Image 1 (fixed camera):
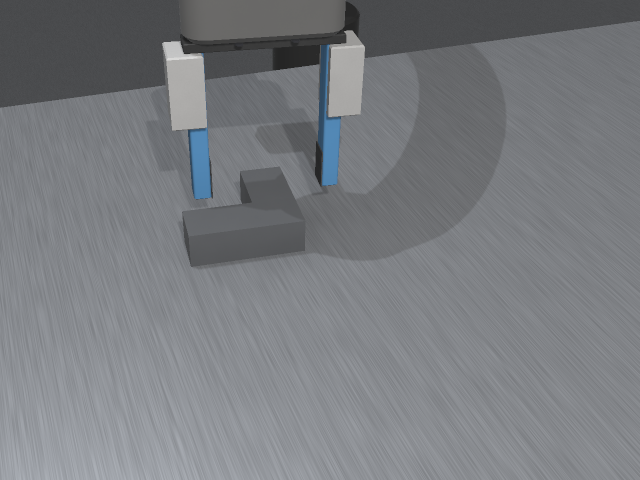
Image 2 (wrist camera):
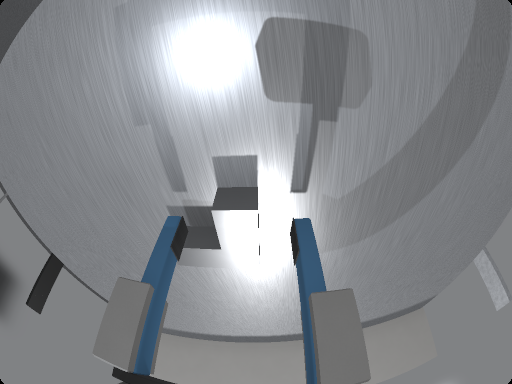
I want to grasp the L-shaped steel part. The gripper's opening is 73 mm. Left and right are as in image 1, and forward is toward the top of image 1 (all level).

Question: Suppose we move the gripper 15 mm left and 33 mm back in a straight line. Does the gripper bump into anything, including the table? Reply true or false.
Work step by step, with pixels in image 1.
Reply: Path of the gripper's tip: (265, 186) to (239, 213)
Height above the table: 20 mm to 20 mm
After 22 mm, a finger hits the L-shaped steel part at (195, 209).
Answer: true
